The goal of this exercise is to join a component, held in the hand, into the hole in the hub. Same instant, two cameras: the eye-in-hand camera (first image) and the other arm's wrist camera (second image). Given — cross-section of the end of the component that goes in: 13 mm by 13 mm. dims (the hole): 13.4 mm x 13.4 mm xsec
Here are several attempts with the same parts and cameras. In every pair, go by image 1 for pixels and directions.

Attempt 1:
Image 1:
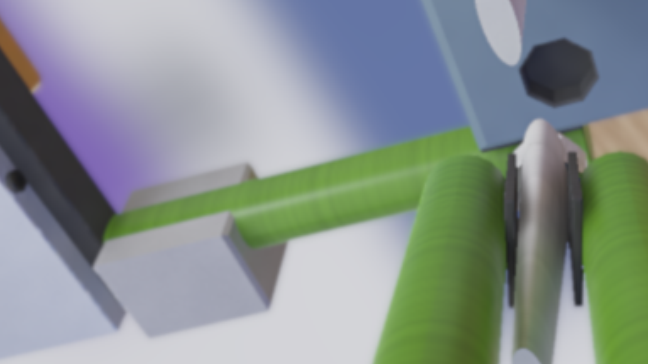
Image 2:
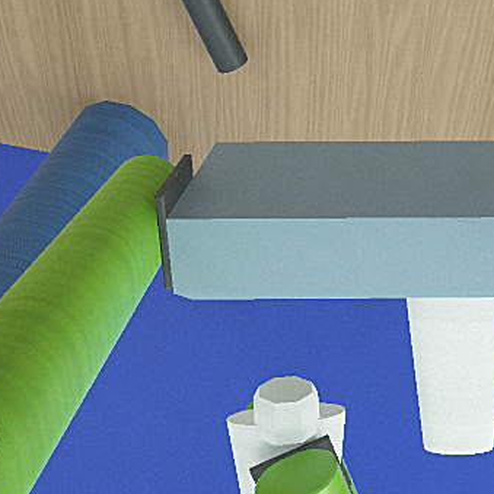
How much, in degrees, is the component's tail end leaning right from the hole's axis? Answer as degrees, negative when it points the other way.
-4
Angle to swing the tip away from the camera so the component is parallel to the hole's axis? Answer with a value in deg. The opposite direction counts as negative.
1

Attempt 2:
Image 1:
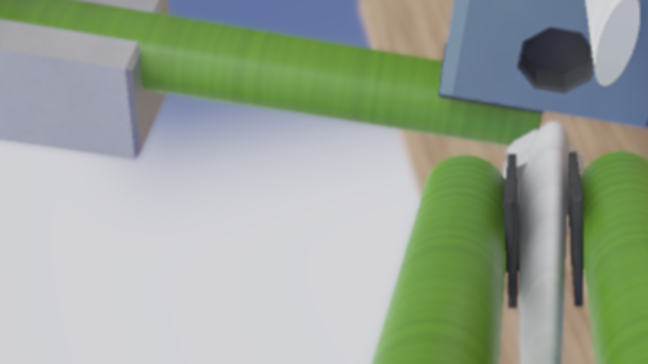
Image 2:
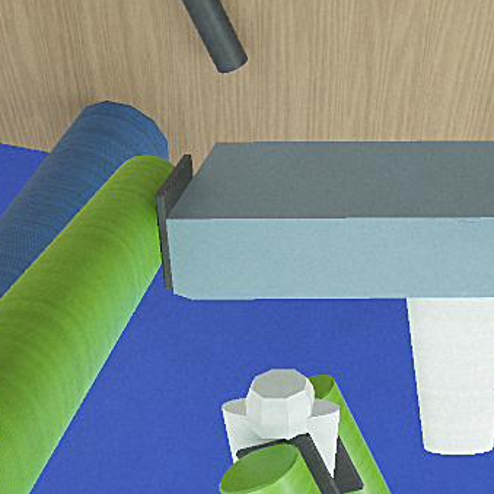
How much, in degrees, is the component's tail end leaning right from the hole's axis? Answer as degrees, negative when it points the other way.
0
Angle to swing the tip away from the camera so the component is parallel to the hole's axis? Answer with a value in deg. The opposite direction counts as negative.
0

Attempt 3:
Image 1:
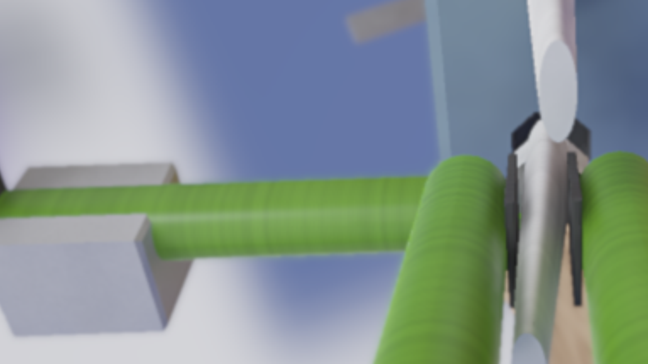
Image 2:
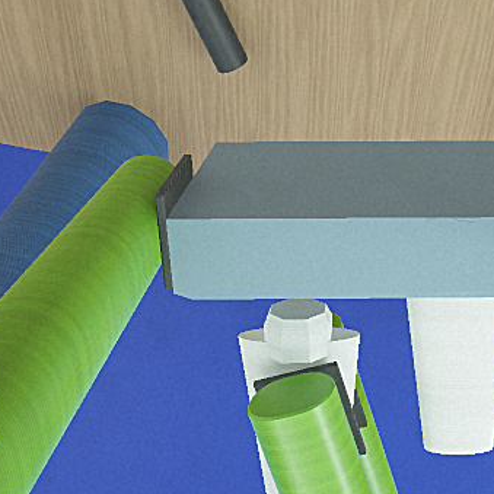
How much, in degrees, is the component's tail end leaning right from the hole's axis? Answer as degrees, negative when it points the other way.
-5
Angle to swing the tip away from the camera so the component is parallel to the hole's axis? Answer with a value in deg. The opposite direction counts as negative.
0

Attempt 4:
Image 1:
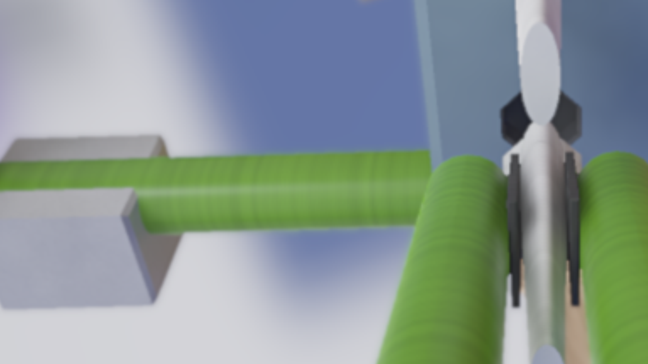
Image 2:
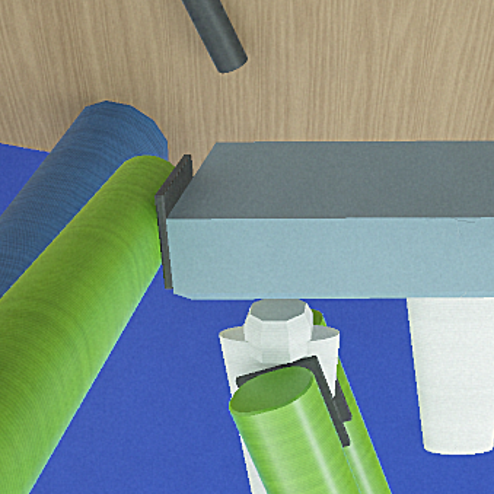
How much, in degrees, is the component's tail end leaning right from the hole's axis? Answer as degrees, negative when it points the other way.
0
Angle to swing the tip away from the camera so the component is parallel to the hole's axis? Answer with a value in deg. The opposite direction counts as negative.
0
